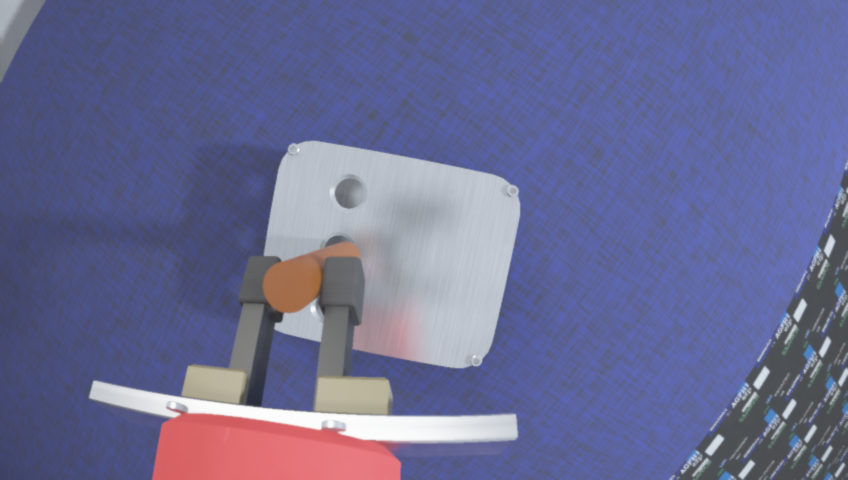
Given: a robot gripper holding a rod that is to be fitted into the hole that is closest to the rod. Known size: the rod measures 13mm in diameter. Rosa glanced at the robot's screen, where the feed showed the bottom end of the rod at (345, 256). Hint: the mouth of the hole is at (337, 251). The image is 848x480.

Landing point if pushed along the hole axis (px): (348, 255)
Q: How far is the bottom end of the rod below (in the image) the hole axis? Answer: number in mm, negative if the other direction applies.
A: 2.0
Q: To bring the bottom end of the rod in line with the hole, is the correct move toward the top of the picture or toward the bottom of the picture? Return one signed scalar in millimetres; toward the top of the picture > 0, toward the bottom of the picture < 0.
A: 2.0
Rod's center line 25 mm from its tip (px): (333, 263)
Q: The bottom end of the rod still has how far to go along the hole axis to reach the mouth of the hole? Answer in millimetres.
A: Can't tell exactly when looking along the axis: probably 0 to 16 mm. A look from the side would help.
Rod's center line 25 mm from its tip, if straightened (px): (334, 263)
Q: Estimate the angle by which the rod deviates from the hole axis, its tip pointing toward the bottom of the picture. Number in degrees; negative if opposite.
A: 1
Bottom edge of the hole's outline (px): (338, 266)
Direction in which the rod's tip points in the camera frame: [0.00, -0.06, 1.00]
